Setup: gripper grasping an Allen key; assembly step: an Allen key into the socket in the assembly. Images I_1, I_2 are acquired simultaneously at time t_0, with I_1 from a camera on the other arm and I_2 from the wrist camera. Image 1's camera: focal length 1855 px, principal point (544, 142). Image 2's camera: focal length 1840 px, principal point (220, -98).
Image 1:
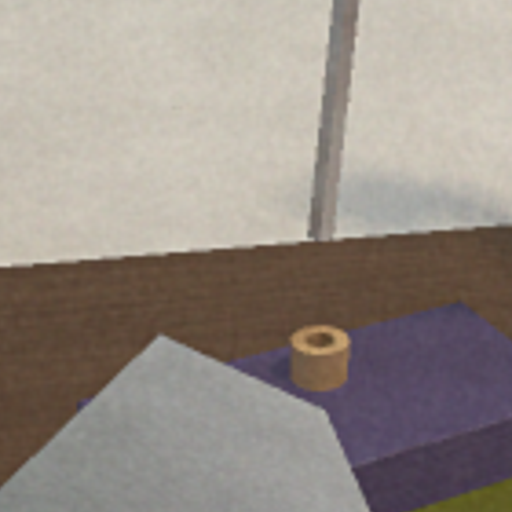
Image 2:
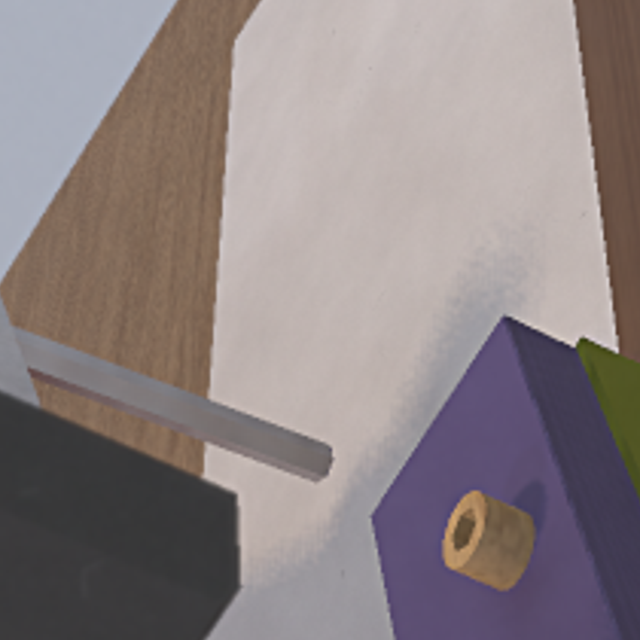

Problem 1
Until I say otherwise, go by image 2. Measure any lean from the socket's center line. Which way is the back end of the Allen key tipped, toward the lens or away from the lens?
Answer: Toward the lens

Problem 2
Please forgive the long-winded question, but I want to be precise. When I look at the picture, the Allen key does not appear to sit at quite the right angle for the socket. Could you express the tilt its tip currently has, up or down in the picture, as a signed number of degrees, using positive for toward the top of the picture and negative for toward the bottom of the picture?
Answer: +3°
